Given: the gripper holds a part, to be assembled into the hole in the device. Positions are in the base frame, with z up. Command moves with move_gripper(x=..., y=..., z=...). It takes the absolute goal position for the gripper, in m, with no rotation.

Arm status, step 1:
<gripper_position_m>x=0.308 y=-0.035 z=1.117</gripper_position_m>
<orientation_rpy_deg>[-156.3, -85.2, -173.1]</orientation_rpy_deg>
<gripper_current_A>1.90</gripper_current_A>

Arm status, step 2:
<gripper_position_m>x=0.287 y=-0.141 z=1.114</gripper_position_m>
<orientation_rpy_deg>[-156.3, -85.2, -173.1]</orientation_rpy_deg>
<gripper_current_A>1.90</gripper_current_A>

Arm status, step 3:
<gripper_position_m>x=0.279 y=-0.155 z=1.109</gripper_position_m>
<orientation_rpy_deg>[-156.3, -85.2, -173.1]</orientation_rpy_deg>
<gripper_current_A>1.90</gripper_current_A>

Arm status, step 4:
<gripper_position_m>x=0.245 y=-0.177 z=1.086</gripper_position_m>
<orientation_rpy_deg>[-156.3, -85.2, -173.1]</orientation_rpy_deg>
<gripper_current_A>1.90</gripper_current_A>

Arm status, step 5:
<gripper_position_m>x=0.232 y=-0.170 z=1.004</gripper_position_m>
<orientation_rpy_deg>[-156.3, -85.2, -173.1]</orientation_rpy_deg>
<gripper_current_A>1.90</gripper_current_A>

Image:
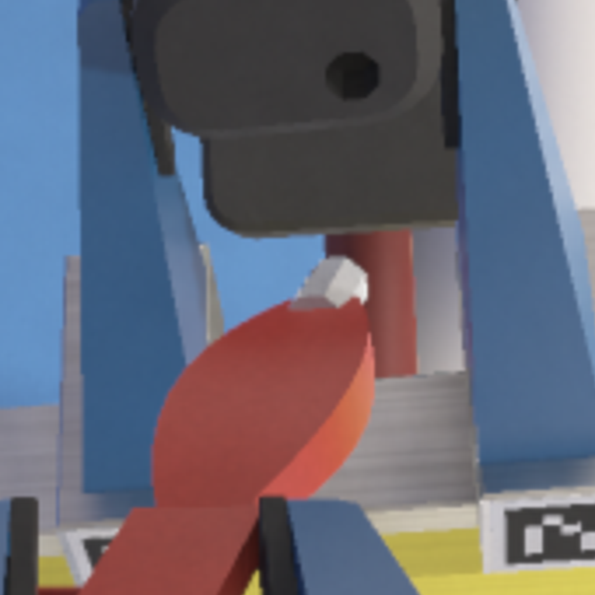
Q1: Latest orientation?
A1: [-156.3, -85.2, -173.1]

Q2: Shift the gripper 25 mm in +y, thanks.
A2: move_gripper(x=0.232, y=-0.145, z=1.004)
